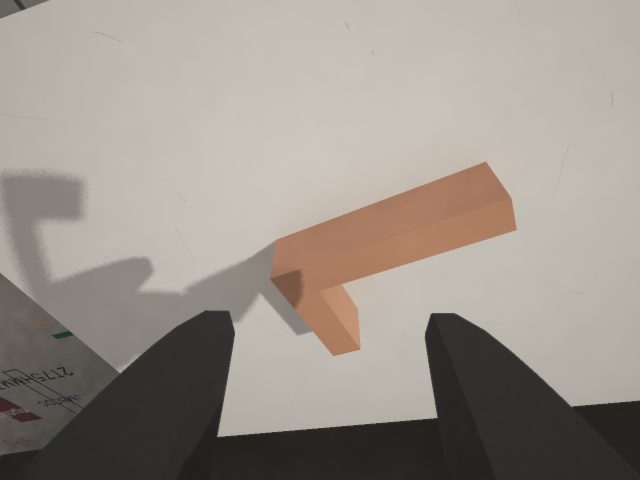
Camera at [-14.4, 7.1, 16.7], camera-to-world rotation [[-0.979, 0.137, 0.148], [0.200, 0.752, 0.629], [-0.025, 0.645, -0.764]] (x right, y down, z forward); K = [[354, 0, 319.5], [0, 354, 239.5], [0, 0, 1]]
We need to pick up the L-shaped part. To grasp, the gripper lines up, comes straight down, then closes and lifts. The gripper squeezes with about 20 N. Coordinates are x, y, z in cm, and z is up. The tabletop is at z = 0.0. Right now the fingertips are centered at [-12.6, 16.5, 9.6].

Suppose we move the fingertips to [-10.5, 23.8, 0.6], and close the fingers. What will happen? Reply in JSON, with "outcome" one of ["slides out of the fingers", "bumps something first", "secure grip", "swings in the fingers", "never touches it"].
{"outcome": "secure grip"}

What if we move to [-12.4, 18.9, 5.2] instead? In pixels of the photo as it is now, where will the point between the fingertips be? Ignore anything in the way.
[334, 278]

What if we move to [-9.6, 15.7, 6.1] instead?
[252, 246]
